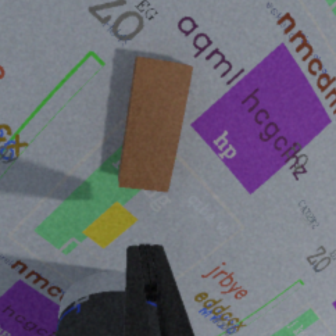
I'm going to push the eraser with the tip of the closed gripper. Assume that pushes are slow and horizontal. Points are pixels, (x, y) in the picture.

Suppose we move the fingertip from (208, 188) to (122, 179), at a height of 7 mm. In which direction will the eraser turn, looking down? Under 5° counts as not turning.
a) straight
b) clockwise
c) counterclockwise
b
